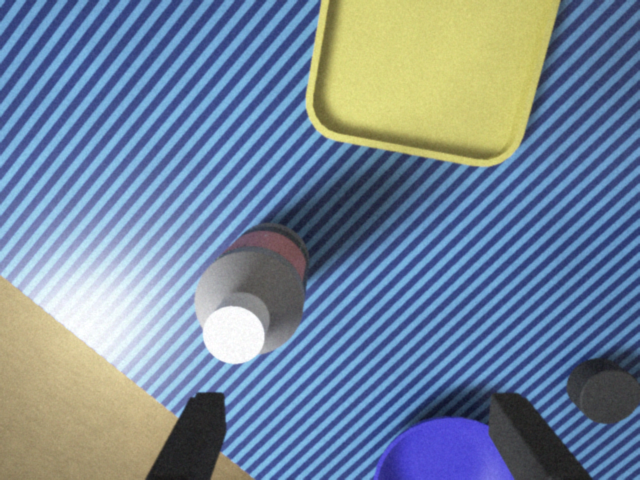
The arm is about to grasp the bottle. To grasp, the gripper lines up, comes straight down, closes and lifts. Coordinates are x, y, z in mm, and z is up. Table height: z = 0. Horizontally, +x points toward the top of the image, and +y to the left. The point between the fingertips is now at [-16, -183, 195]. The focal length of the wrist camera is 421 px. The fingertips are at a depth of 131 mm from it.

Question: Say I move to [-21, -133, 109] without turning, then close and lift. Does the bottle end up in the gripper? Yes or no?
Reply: Yes
